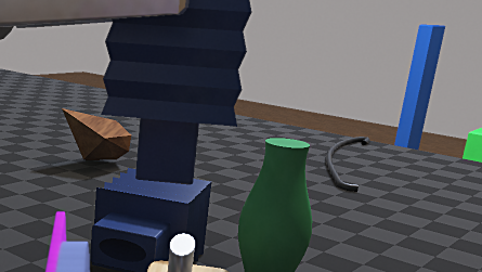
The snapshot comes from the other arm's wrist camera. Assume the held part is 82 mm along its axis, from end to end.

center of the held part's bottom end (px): [166, 170]
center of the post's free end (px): [182, 243]
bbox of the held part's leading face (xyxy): [134, 157, 195, 185]
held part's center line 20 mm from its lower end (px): [172, 108]
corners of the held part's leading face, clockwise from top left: [144, 157], [195, 162], [192, 185], [134, 179]
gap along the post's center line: 24 mm
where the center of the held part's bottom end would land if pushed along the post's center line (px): [160, 241]
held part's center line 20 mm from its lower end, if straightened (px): [172, 108]
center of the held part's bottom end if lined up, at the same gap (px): [190, 172]
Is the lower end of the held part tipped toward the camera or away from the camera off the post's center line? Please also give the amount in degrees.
0°
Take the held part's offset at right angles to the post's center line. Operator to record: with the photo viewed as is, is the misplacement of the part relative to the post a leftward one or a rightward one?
Leftward
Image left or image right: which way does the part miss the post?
Image left
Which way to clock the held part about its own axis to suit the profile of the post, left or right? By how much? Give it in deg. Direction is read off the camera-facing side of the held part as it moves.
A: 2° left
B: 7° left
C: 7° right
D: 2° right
A
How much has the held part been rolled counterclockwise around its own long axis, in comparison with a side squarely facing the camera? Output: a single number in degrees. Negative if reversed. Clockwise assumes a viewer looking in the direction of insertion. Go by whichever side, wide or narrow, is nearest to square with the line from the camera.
-2
